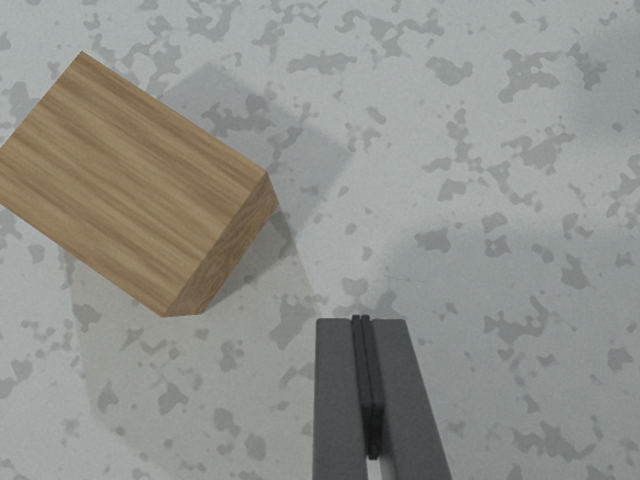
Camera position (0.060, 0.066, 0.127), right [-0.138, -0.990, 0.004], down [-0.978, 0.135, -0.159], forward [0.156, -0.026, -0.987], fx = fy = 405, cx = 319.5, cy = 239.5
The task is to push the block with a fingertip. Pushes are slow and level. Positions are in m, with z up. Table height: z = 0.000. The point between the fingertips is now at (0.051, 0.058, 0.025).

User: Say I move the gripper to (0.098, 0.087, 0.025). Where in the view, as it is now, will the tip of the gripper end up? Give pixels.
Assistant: (218, 171)

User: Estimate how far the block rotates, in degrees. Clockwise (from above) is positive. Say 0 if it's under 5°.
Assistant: -23

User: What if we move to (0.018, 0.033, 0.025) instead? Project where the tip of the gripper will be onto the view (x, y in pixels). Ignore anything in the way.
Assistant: (482, 465)

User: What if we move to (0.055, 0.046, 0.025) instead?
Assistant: (403, 315)

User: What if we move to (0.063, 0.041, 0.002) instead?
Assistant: (398, 283)
